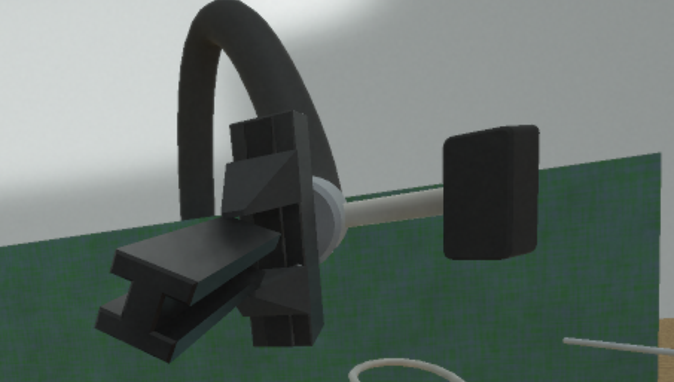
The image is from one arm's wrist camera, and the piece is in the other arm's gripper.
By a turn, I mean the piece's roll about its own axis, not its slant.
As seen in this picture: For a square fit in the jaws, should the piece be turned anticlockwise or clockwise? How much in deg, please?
27° anticlockwise

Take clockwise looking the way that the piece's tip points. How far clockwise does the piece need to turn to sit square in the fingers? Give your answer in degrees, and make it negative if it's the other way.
+27

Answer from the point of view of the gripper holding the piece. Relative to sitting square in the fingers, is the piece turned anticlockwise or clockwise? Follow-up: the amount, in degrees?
27° anticlockwise
